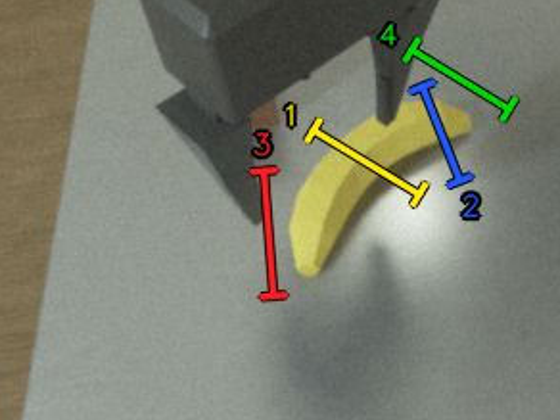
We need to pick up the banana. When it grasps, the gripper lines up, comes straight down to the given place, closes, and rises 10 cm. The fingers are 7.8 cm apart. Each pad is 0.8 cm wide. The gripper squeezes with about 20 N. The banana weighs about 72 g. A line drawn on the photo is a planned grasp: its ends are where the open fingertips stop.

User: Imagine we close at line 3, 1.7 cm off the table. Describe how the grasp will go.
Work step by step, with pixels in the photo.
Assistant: Open fingertips: (263, 171) and (273, 295)
Way in: clear.
Between the pads: nothing. They close 1.0 cm to the side of it.
Answer: The fingers miss it, and close on air.
